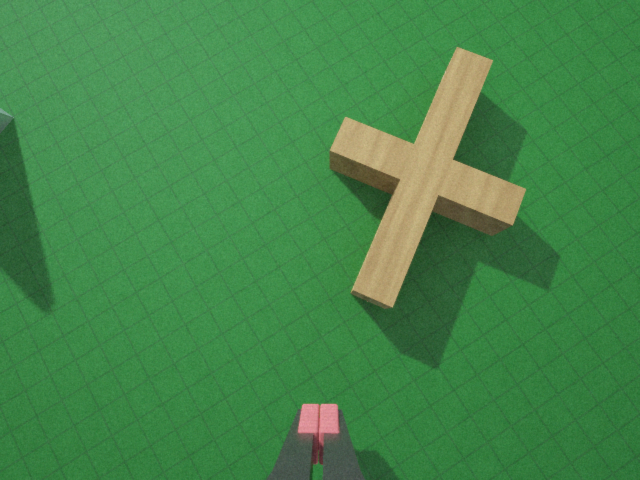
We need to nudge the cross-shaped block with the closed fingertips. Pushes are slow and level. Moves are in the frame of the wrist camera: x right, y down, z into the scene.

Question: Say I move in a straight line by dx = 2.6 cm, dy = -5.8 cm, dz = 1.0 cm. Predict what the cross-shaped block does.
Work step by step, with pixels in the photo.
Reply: The push goes from (320, 418) to (393, 244).
In the photo, it goes mostly up.
The center of mass is at (420, 178). Projected to the push's height, it's at (423, 173).
The push's line passes through the center of mass.
Pushing up, through the center of mass, slides it with almost no turn.
Answer: It slides along with almost no turn.
